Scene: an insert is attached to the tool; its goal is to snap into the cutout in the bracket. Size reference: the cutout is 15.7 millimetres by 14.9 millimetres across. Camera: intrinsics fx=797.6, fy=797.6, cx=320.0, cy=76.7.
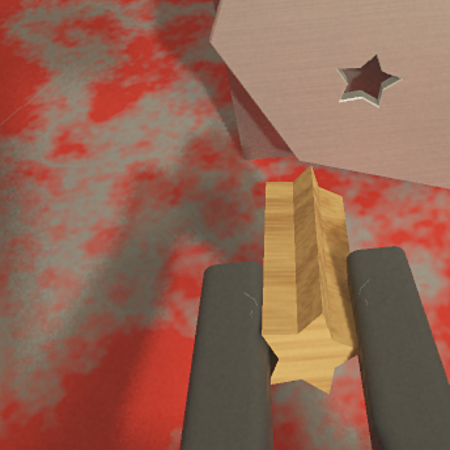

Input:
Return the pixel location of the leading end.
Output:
x=301, y=200

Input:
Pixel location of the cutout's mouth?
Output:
x=367, y=82

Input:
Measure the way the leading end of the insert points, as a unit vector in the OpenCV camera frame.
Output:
[-0.05, -0.39, 0.92]

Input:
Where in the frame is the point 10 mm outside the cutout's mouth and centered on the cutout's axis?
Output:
x=371, y=110

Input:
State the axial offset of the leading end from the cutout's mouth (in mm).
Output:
42.2 mm

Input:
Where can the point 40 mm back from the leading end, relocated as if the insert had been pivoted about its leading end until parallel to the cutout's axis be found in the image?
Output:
x=312, y=396

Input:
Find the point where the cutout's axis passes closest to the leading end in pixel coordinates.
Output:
x=390, y=217

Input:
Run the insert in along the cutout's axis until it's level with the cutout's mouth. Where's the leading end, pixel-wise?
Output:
x=293, y=65

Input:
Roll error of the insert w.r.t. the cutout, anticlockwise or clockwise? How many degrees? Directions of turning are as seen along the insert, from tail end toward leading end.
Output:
clockwise, 2°

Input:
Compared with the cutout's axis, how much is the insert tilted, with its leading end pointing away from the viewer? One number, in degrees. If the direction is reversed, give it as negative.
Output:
15

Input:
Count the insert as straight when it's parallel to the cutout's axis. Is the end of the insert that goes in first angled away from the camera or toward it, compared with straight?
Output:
away

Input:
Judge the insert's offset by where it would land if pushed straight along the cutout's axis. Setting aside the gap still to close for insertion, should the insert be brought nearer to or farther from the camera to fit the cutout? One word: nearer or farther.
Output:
farther

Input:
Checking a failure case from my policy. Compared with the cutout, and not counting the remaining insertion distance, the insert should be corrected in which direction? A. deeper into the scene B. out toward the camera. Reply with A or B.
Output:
A
